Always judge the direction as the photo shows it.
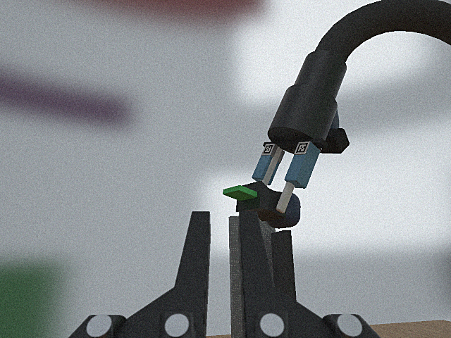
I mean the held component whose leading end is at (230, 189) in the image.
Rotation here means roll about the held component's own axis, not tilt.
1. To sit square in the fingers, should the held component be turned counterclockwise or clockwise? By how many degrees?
clockwise, 16°
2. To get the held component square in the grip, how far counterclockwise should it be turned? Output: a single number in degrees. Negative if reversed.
-16
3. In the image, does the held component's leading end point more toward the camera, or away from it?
toward
